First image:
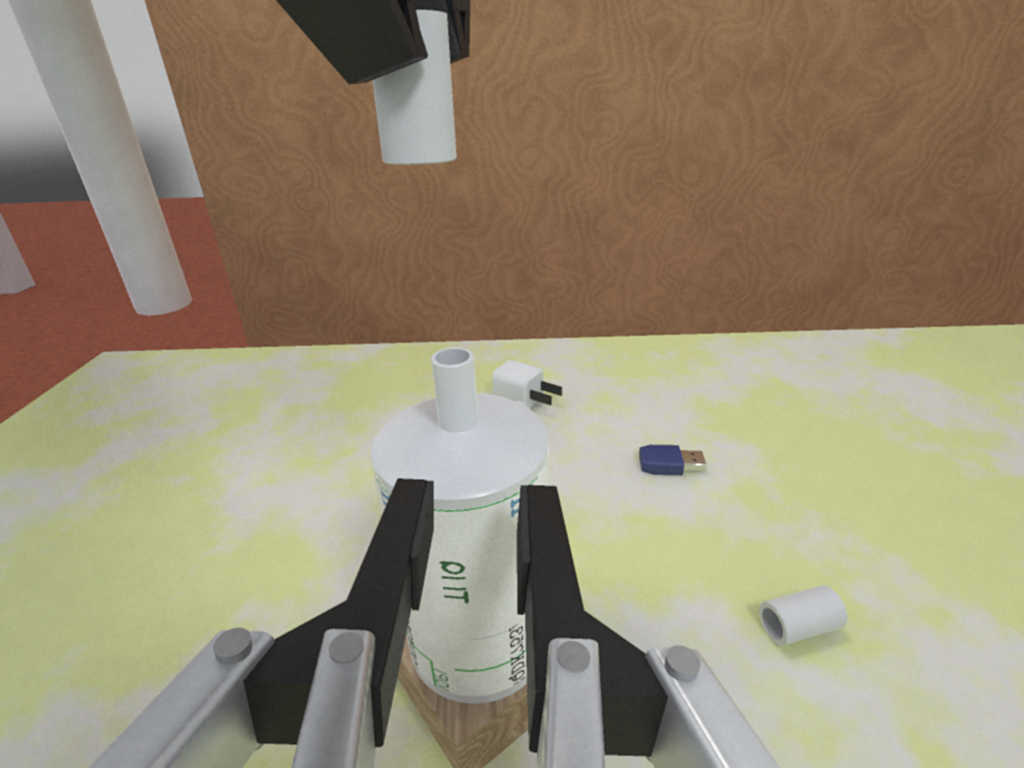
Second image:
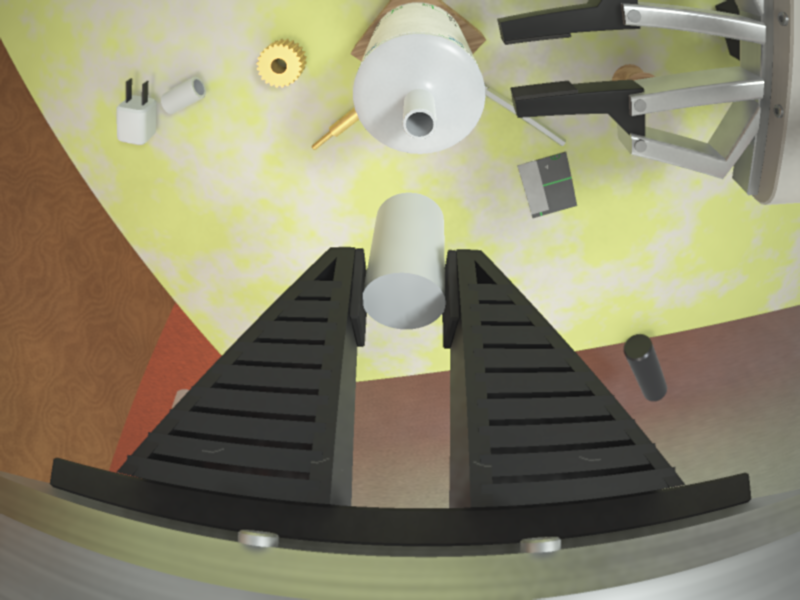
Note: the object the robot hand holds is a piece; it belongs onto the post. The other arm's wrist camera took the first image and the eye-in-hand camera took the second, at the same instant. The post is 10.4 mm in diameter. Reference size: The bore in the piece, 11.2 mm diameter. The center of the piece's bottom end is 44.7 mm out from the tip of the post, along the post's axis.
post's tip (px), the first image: (452, 356)
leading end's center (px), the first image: (420, 160)
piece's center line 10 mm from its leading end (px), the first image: (414, 107)
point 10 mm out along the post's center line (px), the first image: (448, 318)
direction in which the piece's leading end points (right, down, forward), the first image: [0.02, 0.88, 0.47]
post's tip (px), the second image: (419, 124)
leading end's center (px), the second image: (409, 220)
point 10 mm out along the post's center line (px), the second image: (419, 138)
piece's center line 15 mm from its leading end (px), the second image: (406, 264)
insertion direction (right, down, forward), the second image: [0.03, -0.73, 0.68]
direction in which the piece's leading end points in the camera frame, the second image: [0.06, -0.73, 0.68]
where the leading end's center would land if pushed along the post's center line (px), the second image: (411, 135)
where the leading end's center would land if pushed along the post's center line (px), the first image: (440, 350)

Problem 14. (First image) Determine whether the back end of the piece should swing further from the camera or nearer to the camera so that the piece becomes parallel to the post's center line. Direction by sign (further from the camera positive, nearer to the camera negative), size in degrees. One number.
-2

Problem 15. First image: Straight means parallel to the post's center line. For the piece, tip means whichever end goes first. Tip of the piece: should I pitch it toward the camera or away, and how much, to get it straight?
Away, 2°

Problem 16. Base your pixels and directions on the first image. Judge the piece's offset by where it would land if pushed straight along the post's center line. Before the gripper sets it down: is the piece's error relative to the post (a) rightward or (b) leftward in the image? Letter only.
b

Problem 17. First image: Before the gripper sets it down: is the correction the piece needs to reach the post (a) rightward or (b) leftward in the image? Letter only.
a

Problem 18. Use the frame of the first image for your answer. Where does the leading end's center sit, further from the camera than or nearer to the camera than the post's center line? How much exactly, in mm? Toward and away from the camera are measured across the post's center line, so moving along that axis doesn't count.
further, 4 mm

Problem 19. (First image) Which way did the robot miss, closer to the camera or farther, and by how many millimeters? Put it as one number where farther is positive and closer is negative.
+4 mm
